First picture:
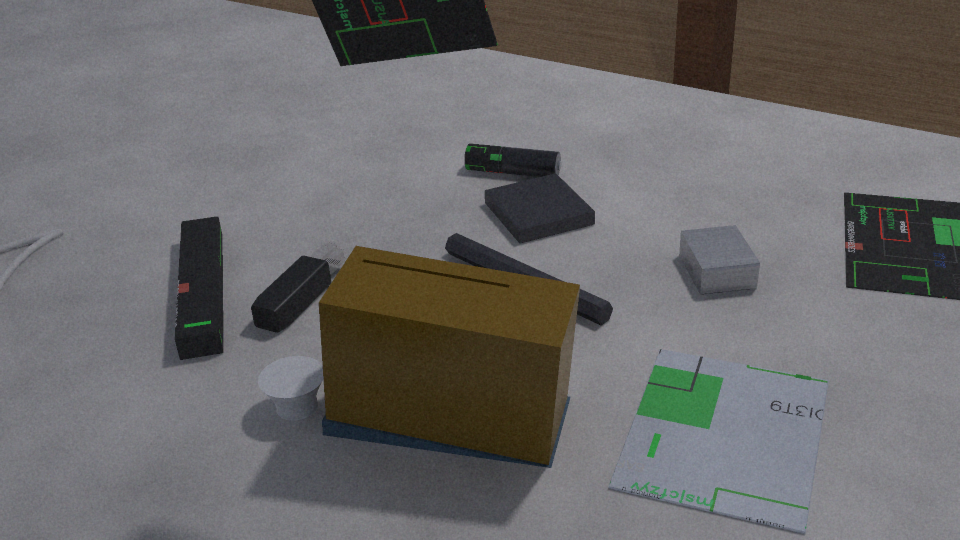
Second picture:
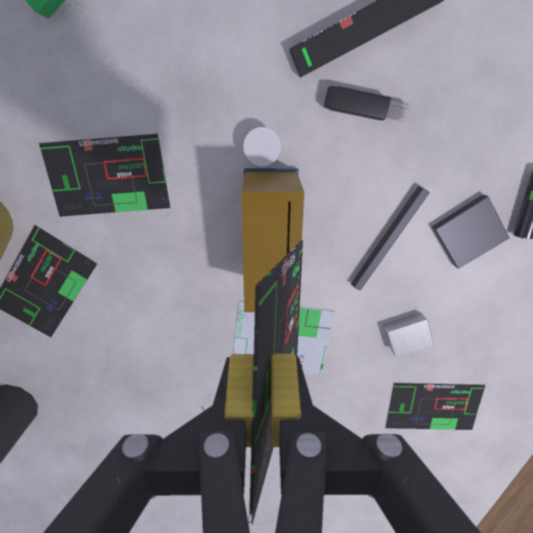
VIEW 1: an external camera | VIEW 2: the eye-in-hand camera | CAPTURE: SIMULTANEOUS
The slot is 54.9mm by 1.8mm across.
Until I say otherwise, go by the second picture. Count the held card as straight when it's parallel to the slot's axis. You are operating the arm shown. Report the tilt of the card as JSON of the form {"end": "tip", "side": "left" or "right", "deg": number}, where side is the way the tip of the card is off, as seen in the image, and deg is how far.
{"end": "tip", "side": "right", "deg": 9}
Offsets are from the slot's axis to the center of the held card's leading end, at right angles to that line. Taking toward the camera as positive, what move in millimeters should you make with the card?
-6.9 mm
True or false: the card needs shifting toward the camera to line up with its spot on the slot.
False
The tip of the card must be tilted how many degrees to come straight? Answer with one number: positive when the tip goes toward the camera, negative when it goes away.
+18°
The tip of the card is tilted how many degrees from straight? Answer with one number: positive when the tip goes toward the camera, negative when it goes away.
-18°
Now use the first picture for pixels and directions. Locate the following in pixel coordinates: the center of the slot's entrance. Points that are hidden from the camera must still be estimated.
x=435, y=273
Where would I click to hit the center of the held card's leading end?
x=417, y=56
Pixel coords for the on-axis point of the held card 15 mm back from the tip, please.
x=401, y=14
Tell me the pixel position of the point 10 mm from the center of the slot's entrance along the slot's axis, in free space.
x=435, y=250
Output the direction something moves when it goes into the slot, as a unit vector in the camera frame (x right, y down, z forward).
[-0.04, 0.82, 0.57]
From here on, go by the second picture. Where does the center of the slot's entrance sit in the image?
x=288, y=243
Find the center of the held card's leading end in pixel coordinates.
x=299, y=302
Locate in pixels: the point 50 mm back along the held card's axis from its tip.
x=280, y=347
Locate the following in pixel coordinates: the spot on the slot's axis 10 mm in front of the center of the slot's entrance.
x=289, y=250
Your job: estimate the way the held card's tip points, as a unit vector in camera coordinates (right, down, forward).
[0.19, -0.17, 0.97]
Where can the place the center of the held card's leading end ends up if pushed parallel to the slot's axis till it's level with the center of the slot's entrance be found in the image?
x=288, y=233
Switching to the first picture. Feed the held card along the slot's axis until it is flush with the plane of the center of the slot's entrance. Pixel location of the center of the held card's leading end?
x=416, y=270
